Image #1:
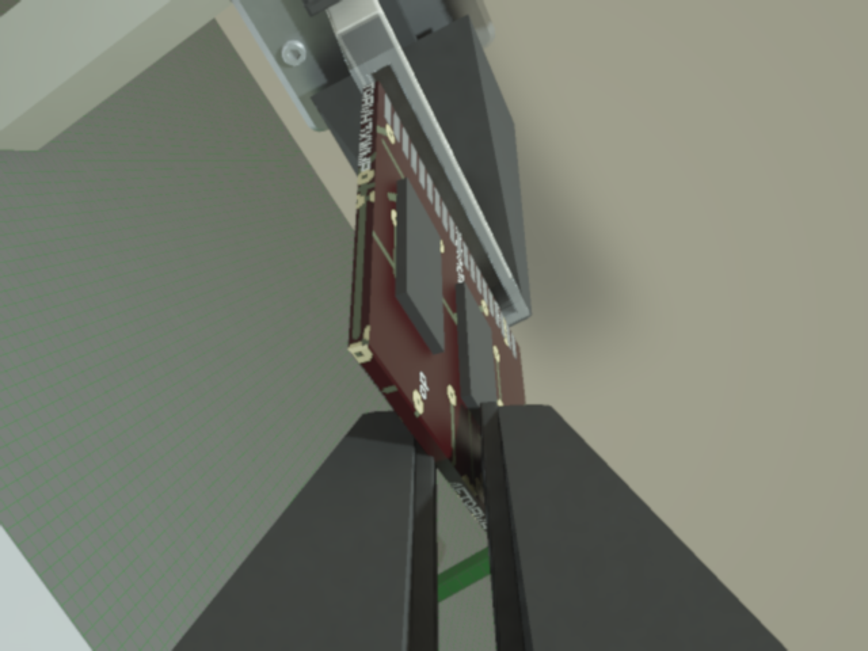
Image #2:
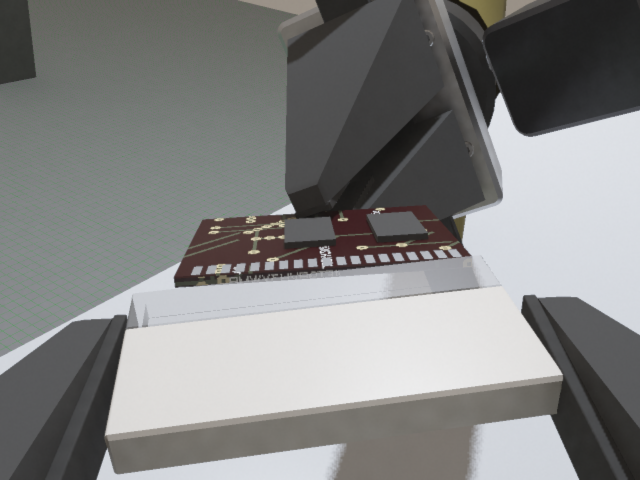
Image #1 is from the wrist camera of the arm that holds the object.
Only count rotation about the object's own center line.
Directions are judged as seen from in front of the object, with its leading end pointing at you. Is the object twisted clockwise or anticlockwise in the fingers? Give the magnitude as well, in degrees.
Clockwise, 20°
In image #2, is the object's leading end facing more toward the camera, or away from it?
Toward
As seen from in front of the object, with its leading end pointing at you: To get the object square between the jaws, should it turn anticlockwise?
Yes
